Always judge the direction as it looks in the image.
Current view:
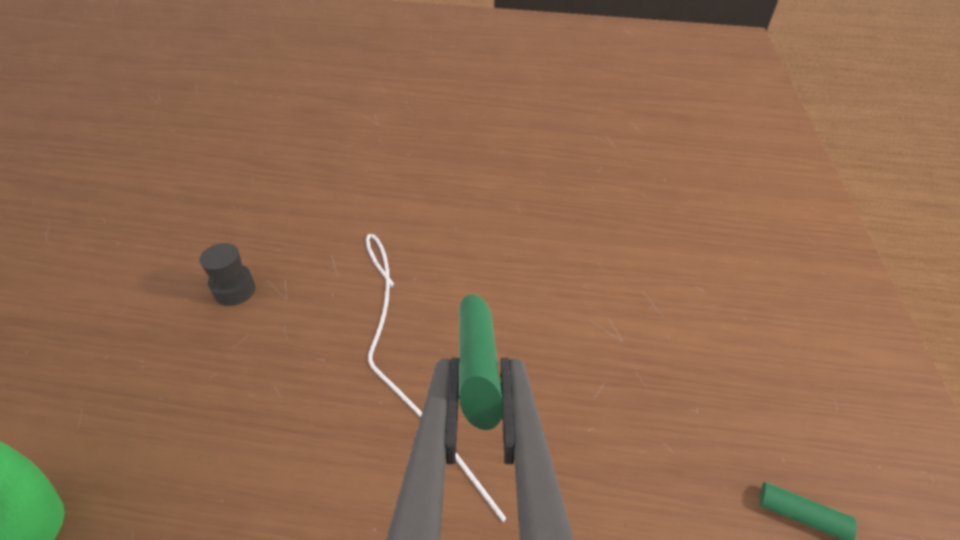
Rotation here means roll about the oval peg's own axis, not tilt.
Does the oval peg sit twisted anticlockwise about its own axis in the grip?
yes
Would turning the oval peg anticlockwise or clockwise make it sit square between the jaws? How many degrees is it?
clockwise, 15°
